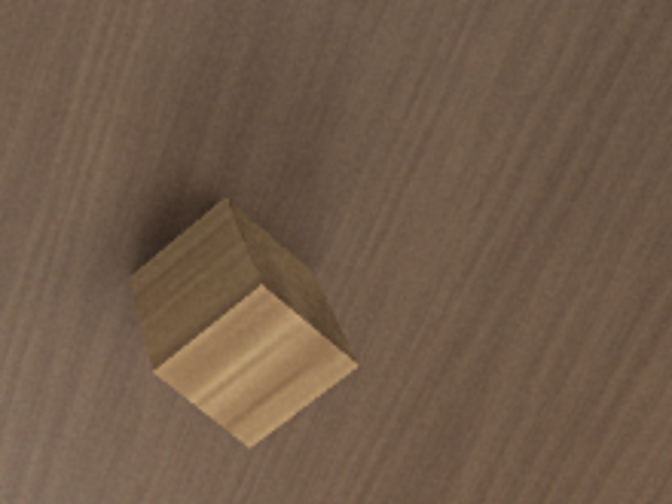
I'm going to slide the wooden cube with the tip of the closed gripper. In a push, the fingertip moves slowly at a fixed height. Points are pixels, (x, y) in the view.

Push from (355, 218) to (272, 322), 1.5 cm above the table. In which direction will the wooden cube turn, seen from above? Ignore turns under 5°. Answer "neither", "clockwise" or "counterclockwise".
clockwise
